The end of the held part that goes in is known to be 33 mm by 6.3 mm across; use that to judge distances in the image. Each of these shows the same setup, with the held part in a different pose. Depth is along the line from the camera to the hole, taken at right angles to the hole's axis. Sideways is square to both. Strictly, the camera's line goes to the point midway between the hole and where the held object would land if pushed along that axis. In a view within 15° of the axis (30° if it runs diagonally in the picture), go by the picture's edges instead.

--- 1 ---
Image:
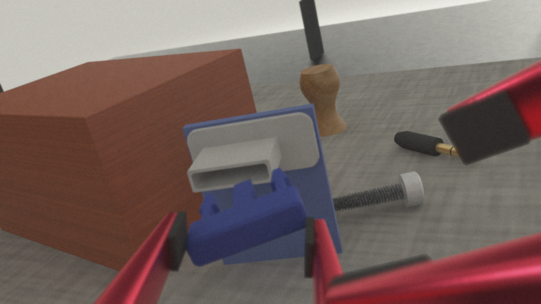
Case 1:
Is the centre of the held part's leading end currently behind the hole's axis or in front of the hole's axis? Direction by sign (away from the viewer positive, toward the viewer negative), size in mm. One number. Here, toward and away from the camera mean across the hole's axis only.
-15.9
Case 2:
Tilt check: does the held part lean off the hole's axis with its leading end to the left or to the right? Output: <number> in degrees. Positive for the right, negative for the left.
-8
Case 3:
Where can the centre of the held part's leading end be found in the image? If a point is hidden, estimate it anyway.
[245, 189]
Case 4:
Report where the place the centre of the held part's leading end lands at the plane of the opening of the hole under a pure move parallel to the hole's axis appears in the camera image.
[259, 153]

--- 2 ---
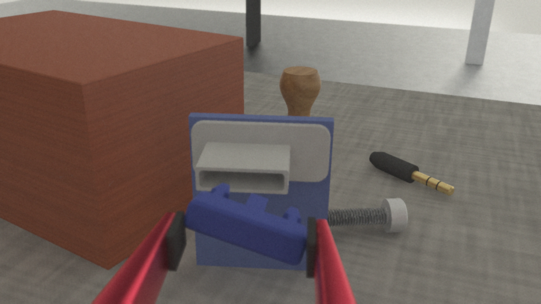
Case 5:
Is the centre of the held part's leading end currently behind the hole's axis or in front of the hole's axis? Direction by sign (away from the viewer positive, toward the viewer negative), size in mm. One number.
-2.1
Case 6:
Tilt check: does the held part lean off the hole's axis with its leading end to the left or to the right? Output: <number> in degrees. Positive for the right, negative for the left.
4
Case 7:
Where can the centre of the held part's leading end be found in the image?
[257, 203]
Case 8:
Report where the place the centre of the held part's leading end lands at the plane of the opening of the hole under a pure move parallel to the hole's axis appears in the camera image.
[261, 180]

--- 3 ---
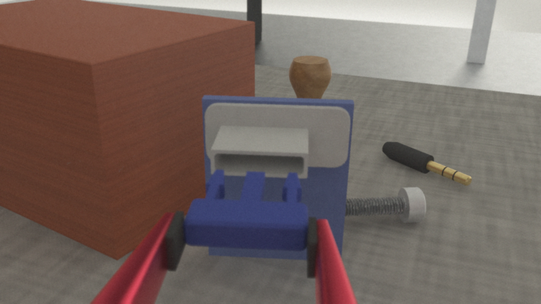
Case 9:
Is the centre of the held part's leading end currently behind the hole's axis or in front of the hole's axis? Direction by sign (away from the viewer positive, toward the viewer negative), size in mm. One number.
0.0
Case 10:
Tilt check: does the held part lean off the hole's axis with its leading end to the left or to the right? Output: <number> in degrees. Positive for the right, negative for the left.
0
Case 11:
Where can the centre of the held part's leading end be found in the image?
[256, 178]
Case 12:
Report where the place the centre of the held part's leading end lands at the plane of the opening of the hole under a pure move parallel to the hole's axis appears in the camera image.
[259, 164]

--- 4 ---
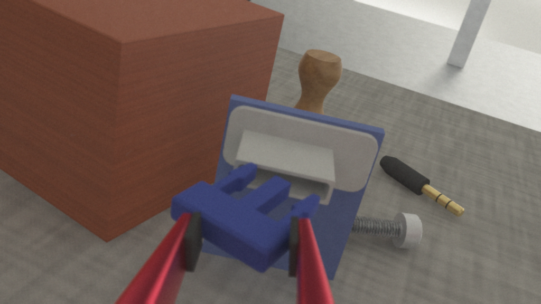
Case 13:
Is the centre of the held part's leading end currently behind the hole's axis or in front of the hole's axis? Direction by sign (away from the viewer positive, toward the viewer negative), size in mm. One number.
-3.1
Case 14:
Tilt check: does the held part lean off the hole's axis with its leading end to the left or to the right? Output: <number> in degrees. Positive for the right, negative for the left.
29
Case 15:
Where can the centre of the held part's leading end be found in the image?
[282, 186]
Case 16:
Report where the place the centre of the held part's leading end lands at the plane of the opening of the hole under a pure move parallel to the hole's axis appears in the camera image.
[283, 175]

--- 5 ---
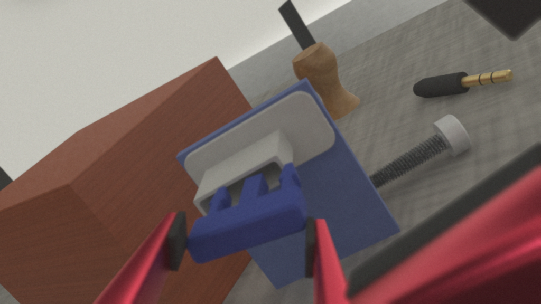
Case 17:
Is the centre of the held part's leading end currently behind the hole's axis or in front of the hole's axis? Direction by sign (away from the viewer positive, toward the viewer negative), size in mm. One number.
-4.9
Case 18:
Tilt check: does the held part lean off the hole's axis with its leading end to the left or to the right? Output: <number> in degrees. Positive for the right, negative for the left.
1
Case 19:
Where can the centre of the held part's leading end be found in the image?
[257, 182]
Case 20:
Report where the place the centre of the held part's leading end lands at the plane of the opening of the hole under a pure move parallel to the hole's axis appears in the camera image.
[257, 181]
